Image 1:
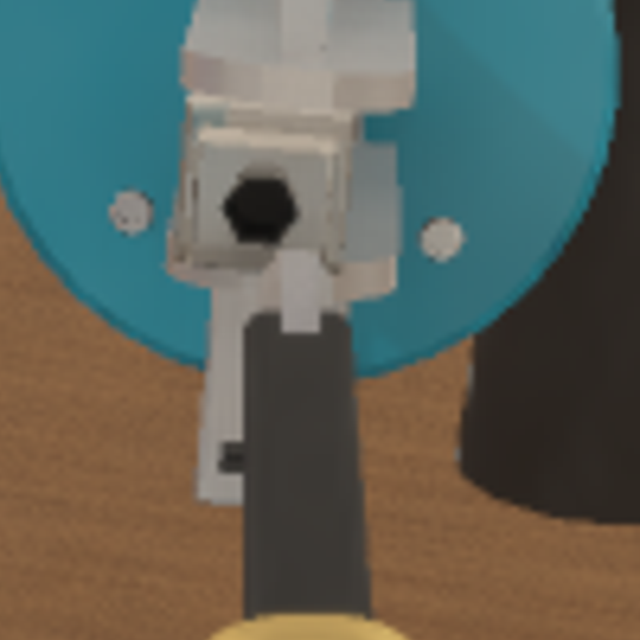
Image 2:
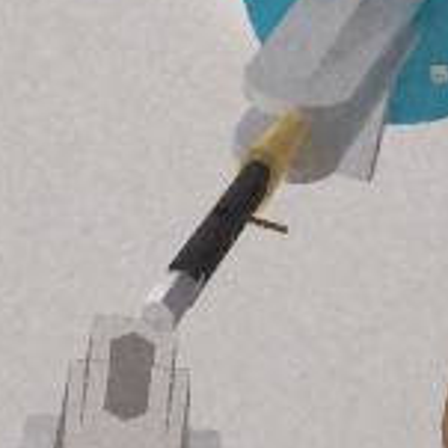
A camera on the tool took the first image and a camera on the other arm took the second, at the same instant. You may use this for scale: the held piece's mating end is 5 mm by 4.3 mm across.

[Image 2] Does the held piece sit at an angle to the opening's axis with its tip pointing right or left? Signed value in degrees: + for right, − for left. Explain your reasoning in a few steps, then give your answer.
Tip at (157,317)
50 mm back along its center line: (268,162)
If it were straight, that would be at (173,128)
The difference has a component of 97.4 px right
At about 6.21 px/mm, that's 97.4 / 6.21 = 15.7 mm
Its tail end leans asin(15.7 / 50) = 18° that way, so its tip points left
Answer: -18
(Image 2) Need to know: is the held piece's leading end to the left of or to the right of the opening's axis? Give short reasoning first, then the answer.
Tip at (157,317), opening at (132,352)
Gap along the axis ≈ 11.0 mm
Pushed straight in, it lands at (153,375)
Its miss has a component of 23.1 px right
Scale that way ≈ 8.86 px/mm
Offset = 23.1 / 8.86 = 2.6 mm
Answer: Right
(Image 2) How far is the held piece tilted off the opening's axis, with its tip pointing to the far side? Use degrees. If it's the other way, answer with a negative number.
-4
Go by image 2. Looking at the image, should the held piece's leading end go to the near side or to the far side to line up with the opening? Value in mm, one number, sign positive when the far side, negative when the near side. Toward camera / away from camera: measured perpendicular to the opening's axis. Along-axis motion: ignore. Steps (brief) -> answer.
Tip at (157,317), opening at (132,352)
Gap along the axis ≈ 11.0 mm
Pushed straight in, it lands at (153,375)
Its miss has a component of 21.2 px to the far side
Scale that way ≈ 7.09 px/mm
Offset = 21.2 / 7.09 = 3.0 mm
Answer: -3.0
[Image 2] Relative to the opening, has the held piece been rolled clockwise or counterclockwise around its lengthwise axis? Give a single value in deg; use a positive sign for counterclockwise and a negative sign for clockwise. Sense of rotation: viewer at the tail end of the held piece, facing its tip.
2
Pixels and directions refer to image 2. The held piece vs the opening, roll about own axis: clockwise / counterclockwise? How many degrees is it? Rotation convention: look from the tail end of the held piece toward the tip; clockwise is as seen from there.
Counterclockwise, 2°
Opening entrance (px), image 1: (260,210)
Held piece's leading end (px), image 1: (295,276)
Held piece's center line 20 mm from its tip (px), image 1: (301,433)
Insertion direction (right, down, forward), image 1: [-0.10, -0.12, 0.99]
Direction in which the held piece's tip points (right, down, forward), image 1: [-0.12, -0.43, 0.89]
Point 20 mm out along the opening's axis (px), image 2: (143,253)
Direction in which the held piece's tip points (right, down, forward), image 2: [-0.31, 0.32, -0.90]
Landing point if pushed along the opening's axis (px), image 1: (297,249)
